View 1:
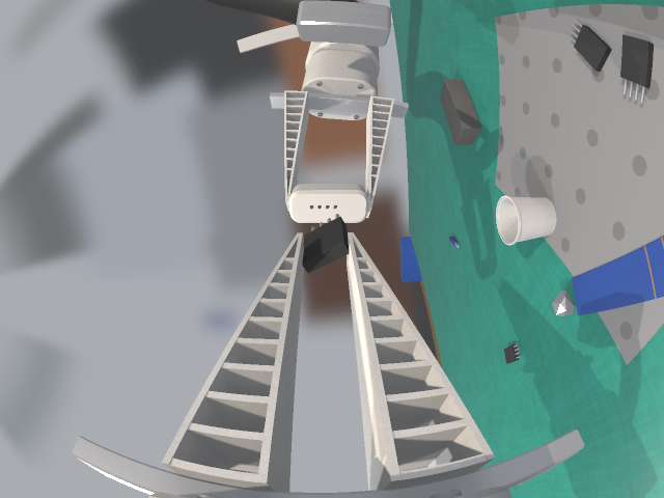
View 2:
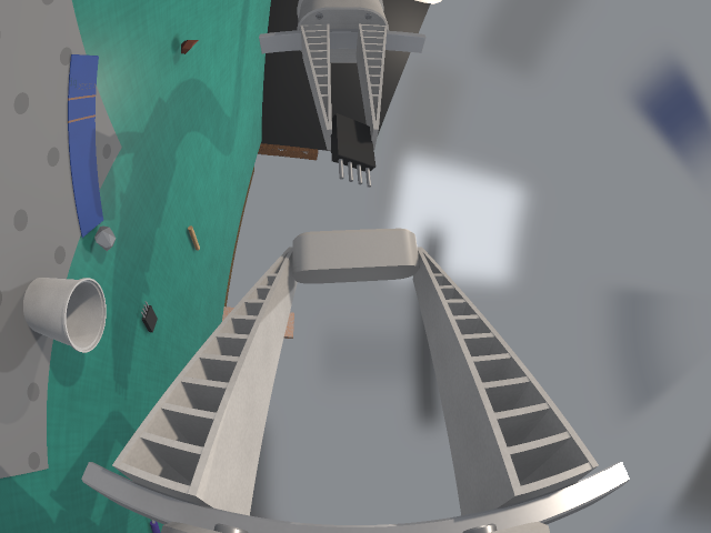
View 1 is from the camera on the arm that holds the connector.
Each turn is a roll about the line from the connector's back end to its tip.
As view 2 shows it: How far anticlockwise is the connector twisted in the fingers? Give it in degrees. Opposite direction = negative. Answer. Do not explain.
-29.7
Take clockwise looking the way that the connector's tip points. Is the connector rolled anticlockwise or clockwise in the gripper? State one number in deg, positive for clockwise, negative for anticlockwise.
-29.7
